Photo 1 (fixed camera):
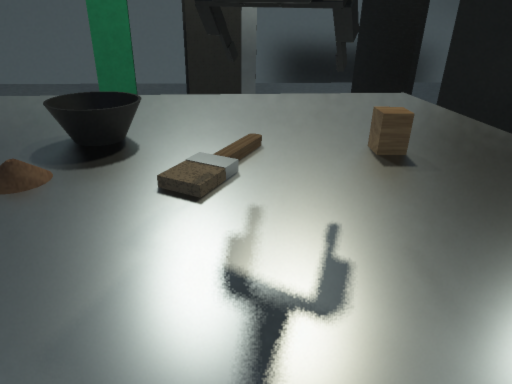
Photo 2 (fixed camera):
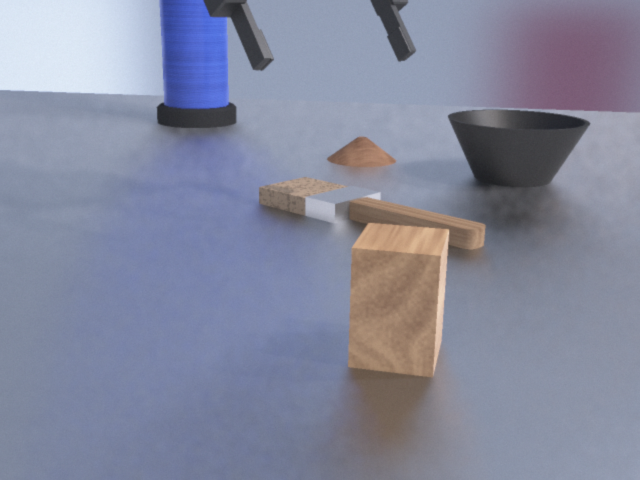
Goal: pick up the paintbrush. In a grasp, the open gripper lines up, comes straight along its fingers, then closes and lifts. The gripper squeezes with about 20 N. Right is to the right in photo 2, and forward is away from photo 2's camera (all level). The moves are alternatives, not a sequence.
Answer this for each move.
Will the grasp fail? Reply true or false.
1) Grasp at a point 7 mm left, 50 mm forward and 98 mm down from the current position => false
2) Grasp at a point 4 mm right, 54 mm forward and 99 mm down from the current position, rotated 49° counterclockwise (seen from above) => true
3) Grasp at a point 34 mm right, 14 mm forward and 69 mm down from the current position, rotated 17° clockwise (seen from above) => true
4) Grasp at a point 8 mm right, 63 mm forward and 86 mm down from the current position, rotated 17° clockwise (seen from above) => true
